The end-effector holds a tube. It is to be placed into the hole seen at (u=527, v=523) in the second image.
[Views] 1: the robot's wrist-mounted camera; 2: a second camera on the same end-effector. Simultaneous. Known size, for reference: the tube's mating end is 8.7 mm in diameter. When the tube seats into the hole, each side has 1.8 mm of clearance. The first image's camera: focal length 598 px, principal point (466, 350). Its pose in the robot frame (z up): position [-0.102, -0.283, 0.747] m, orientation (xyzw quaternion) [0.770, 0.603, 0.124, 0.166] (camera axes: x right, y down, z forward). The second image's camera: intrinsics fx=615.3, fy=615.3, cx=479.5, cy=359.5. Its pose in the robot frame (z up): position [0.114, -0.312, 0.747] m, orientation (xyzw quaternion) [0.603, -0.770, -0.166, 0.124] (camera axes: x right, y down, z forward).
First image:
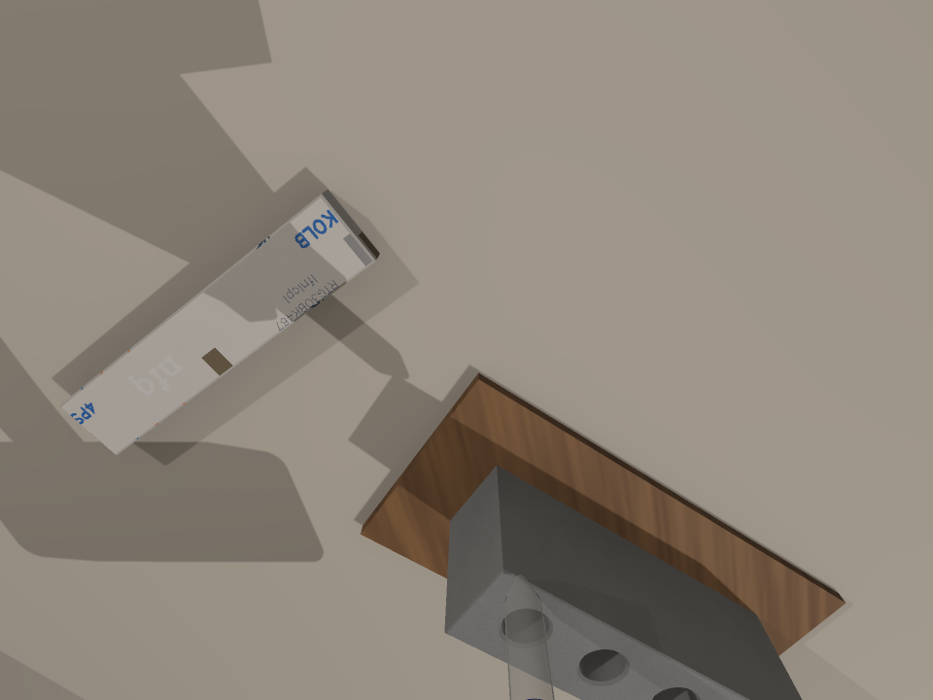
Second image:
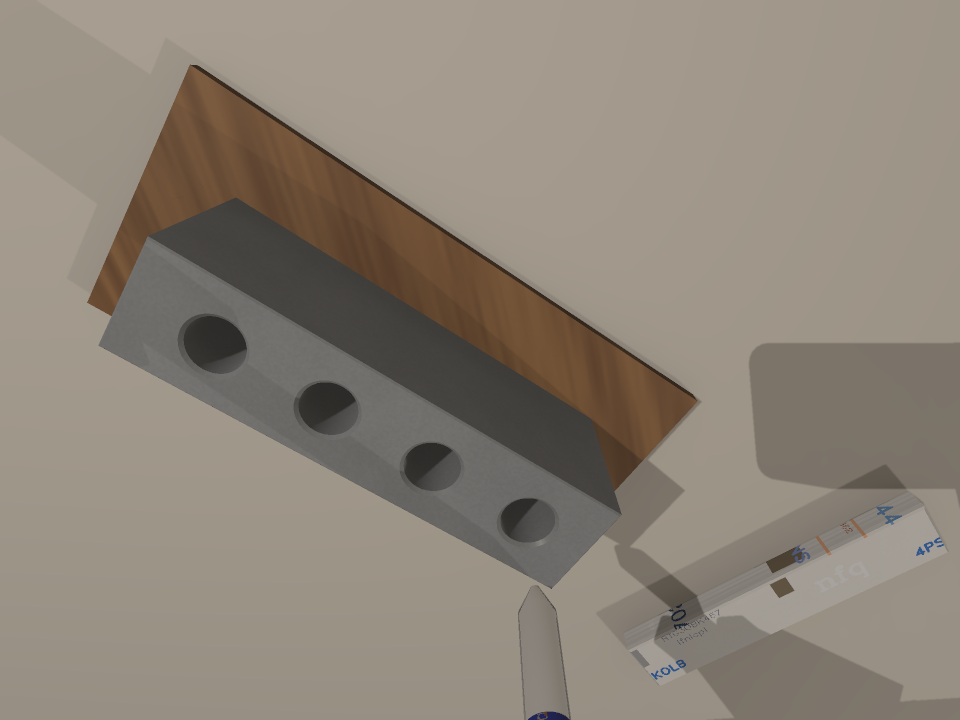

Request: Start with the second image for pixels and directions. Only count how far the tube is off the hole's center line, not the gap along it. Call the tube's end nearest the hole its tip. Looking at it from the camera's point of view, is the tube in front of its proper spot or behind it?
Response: behind
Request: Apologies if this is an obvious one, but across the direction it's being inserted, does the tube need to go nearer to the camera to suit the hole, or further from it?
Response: nearer
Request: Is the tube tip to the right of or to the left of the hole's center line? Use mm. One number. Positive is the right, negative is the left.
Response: 0.1
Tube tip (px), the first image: (520, 578)
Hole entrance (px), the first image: (525, 628)
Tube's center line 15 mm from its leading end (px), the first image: (525, 629)
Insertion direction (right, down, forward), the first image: [0.01, -0.40, 0.91]
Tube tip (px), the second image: (534, 588)
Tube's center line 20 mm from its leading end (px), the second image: (541, 661)
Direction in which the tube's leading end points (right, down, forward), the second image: [0.01, -0.40, 0.91]
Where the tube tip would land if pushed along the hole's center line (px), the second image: (534, 585)
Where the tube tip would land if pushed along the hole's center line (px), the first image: (520, 574)
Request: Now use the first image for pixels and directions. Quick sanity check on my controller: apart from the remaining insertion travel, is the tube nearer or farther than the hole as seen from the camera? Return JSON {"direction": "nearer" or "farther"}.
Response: {"direction": "nearer"}
